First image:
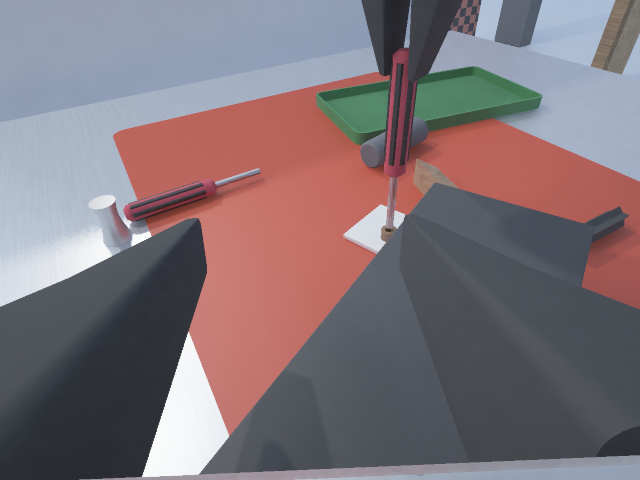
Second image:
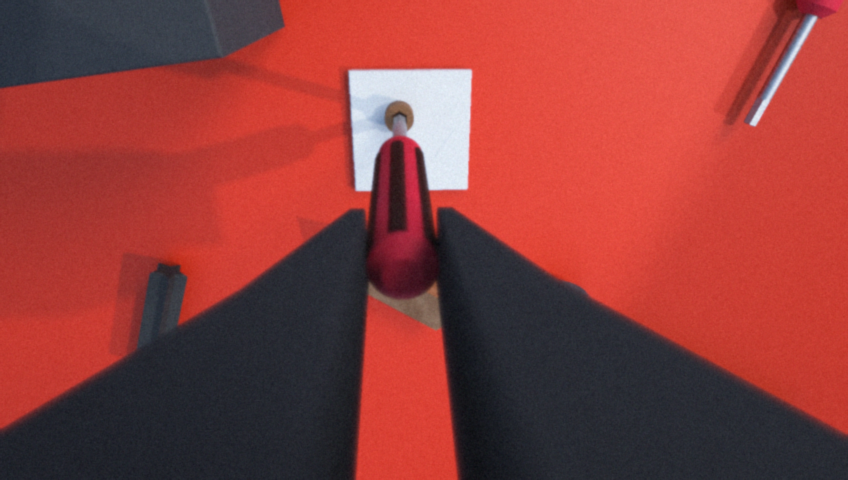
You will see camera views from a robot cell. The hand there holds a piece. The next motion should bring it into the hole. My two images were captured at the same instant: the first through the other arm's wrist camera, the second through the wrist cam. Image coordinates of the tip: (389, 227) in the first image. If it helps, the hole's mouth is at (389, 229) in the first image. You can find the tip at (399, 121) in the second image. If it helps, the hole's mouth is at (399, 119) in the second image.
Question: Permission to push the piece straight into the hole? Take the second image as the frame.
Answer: Yes. It's lined up and straight, so guide it straight in.
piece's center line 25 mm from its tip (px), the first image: (392, 196)
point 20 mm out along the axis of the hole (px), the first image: (391, 205)
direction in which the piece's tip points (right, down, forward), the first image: [0.03, 0.77, 0.64]
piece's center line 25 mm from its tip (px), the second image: (400, 140)
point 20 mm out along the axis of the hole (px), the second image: (399, 133)
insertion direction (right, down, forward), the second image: [-0.05, -0.44, 0.90]
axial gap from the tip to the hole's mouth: 2.1 mm
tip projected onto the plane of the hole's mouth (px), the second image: (399, 119)
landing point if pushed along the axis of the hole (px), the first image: (389, 229)
